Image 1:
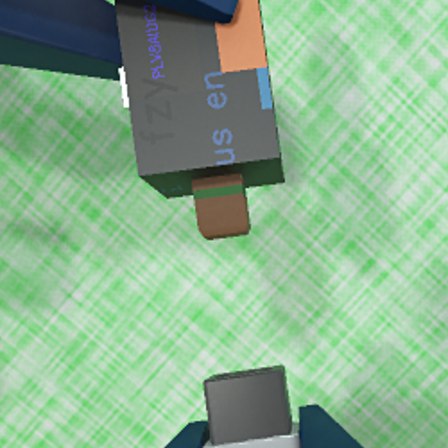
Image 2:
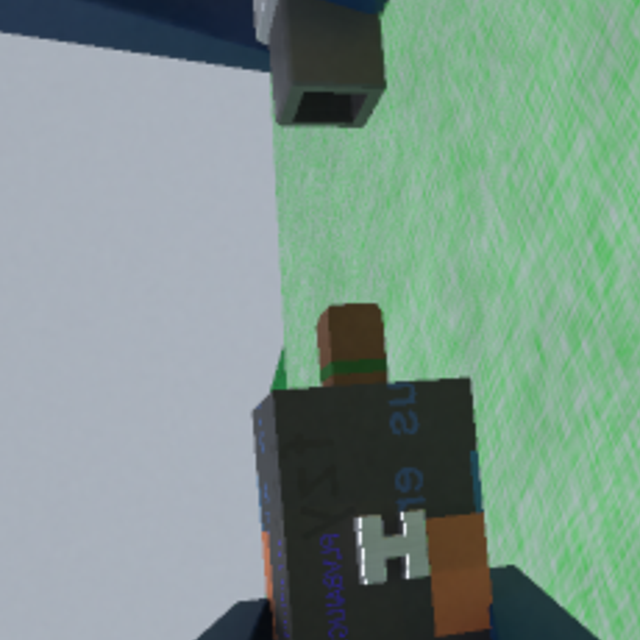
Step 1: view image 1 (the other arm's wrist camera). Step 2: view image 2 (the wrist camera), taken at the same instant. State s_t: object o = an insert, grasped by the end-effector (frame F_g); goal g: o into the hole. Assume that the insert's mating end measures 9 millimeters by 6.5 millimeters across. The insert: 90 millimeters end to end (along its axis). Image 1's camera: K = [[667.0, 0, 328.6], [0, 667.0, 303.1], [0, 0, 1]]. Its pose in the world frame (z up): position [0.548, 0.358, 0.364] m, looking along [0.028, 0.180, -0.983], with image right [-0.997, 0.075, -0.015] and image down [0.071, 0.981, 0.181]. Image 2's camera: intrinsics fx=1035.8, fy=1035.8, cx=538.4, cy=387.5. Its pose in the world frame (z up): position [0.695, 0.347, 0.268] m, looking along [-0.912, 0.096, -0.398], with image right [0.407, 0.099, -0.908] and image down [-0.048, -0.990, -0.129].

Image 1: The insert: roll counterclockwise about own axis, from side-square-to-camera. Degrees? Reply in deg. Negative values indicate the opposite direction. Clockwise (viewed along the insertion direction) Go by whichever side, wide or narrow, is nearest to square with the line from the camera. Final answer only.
-6

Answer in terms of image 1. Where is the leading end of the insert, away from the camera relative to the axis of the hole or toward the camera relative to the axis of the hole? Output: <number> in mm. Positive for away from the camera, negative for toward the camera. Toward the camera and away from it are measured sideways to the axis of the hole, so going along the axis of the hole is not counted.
0

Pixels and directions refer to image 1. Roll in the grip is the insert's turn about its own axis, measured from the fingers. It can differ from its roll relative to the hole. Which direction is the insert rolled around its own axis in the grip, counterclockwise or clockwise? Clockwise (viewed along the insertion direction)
clockwise

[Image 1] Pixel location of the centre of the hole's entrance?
(245, 372)

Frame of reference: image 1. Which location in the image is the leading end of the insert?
(226, 235)

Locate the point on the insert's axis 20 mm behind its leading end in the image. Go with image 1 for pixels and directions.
(211, 129)

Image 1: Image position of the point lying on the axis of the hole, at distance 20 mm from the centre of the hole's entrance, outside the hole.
(230, 265)

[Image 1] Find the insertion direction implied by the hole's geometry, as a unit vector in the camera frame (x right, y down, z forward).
[0.14, 0.99, -0.01]

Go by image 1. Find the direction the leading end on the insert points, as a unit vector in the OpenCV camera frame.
[0.14, 0.99, -0.01]

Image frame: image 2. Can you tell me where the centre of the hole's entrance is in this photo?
(329, 108)

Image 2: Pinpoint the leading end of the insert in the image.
(347, 309)

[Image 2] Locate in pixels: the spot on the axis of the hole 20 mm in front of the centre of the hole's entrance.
(343, 265)

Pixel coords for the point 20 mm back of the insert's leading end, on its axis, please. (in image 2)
(361, 472)

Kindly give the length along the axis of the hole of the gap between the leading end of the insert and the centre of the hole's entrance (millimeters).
25 mm

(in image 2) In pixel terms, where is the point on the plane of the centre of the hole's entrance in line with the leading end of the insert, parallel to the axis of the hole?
(329, 108)

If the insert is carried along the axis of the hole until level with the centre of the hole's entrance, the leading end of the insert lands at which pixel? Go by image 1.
(245, 372)
